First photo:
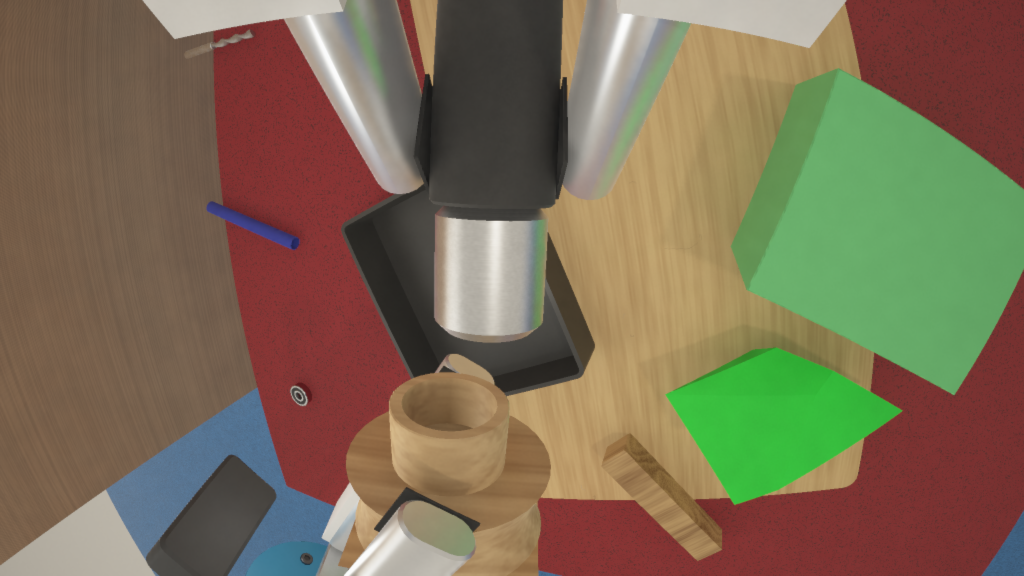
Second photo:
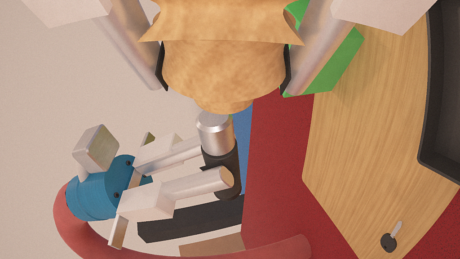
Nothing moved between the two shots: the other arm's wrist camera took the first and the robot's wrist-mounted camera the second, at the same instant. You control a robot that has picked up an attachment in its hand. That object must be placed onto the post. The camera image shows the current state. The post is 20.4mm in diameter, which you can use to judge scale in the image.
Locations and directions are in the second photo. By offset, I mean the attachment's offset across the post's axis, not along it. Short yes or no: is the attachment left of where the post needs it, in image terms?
No
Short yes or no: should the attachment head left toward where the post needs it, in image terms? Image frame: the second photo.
Yes
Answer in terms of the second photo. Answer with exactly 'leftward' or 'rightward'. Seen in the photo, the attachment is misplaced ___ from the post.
rightward
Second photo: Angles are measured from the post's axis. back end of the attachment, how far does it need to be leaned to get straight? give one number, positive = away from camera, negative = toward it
+3.6°
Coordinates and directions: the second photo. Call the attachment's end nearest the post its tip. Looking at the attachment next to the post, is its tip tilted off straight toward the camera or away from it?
Its tip is tilted off away from the camera.
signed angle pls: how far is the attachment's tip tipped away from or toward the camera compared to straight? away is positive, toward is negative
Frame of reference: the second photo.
+3.6°
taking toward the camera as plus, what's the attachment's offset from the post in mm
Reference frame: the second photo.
+10.2 mm
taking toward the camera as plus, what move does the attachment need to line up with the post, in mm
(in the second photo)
-10.2 mm
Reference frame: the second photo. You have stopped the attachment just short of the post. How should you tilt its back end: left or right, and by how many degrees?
Left, 5.7°
